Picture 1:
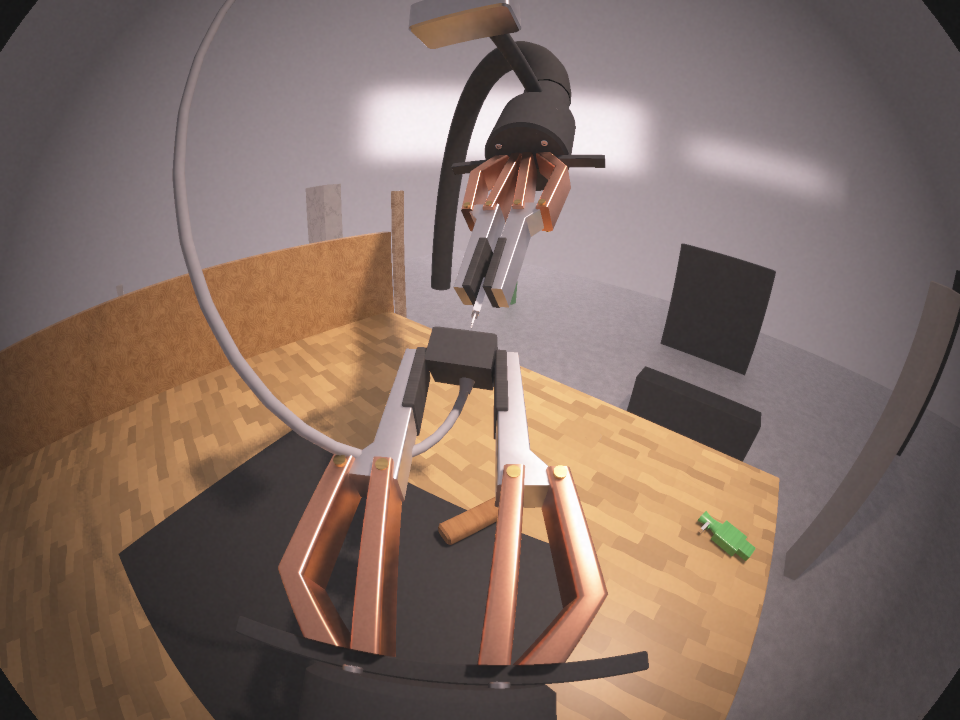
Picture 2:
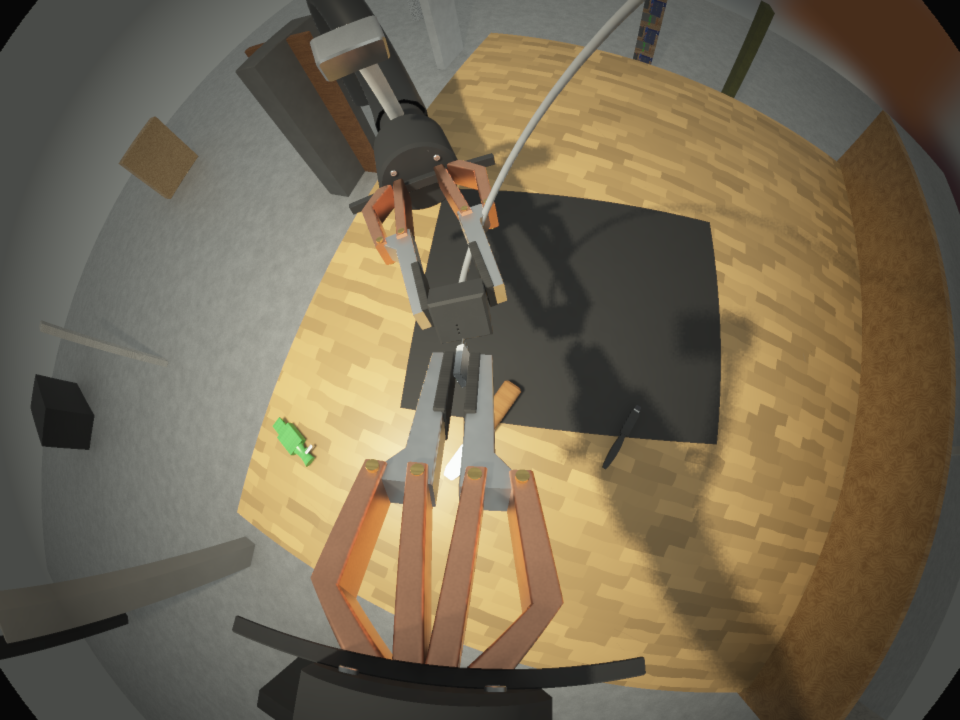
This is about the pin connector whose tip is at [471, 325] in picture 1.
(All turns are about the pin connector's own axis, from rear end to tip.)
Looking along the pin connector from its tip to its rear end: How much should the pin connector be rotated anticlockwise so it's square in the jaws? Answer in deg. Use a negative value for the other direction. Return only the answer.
+26.4

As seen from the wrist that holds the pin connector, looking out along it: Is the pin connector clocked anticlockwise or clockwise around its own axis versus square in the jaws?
Anticlockwise

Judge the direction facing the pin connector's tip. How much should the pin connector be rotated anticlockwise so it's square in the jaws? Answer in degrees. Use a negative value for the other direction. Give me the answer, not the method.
+26.4

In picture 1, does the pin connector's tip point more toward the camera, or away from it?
Toward
